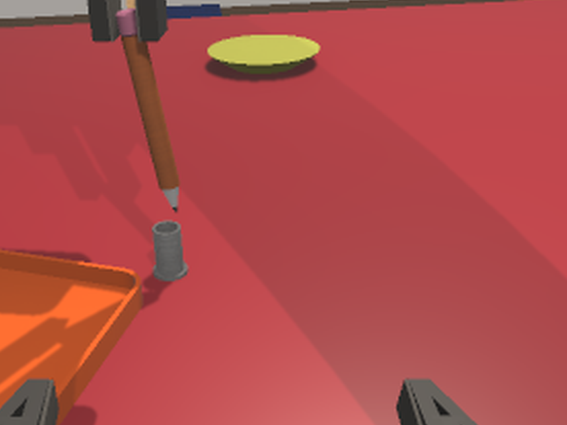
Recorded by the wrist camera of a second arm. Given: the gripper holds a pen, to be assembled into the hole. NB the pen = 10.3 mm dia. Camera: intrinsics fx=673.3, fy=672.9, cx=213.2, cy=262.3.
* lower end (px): (176, 212)
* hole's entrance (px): (166, 227)
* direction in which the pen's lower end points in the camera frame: [0.19, 0.84, 0.51]
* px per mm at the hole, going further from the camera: 1.0
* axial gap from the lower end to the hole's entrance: 10 mm
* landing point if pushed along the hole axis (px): (177, 230)
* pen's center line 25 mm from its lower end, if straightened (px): (172, 165)
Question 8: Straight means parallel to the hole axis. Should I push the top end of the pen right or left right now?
Right
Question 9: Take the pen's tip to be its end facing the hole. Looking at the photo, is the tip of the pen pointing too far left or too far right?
It's pointing too far right.
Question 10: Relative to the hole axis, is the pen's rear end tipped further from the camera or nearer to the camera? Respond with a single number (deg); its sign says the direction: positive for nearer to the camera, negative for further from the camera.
-2
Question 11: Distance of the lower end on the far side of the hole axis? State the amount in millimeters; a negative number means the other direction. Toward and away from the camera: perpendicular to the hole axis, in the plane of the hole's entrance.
-4
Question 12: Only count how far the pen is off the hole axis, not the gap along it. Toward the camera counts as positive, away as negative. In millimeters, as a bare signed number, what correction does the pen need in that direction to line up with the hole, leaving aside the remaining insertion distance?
-4
